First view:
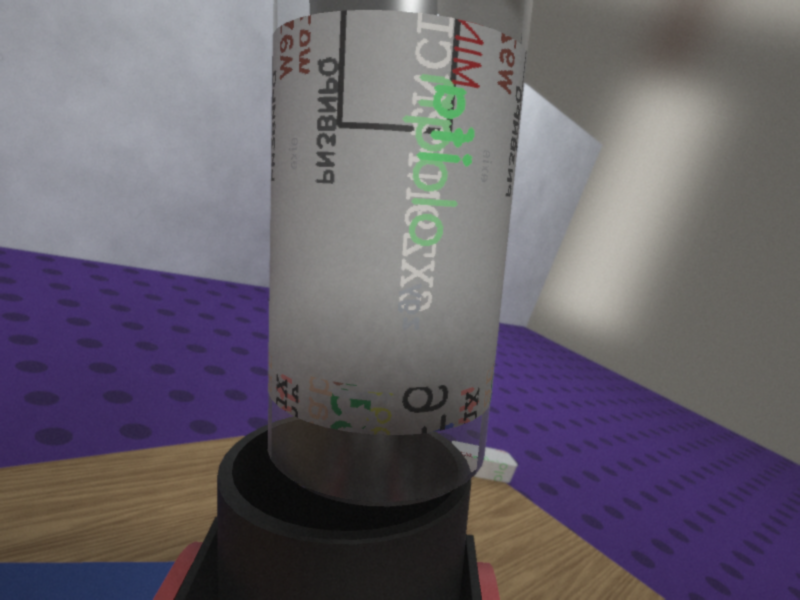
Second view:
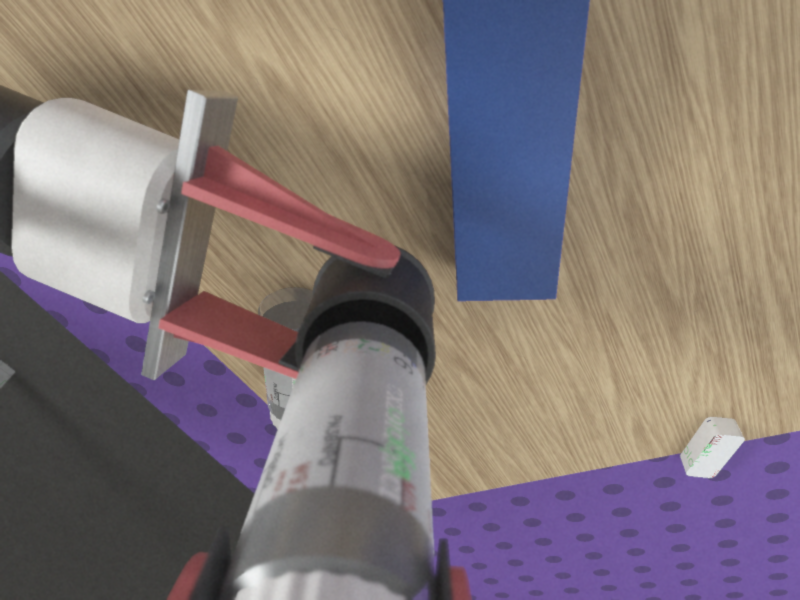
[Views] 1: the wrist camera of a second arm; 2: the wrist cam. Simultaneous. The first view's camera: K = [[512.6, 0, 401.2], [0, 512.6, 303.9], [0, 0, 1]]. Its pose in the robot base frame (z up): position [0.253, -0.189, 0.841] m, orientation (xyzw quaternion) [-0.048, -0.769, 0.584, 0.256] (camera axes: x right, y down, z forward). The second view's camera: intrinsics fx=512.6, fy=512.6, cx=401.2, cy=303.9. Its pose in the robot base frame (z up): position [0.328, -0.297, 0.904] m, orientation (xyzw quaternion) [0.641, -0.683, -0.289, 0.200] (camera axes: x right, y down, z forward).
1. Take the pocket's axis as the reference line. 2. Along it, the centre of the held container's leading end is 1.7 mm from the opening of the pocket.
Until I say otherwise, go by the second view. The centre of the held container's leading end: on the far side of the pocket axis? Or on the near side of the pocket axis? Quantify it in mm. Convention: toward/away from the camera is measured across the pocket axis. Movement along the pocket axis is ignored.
5.1 mm to the far side

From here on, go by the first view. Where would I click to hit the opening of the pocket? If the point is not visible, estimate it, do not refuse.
[347, 460]

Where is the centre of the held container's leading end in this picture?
[376, 450]

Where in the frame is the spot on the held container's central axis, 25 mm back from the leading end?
[384, 315]

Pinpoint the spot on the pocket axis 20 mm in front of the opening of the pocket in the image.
[353, 353]

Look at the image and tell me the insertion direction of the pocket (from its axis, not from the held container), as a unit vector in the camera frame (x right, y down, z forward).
[-0.06, 0.98, 0.20]

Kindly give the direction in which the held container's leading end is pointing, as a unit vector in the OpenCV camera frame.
[-0.06, 0.98, 0.20]

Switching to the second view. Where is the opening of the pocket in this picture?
[365, 356]

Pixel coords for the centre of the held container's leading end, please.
[363, 373]

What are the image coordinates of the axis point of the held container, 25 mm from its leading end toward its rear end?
[356, 424]

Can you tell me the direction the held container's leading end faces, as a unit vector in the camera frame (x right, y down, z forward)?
[0.01, -0.43, 0.90]

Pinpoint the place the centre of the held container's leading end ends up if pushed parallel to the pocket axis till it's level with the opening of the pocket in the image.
[364, 370]

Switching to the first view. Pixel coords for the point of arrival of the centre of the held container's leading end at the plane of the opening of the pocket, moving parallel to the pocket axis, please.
[376, 459]
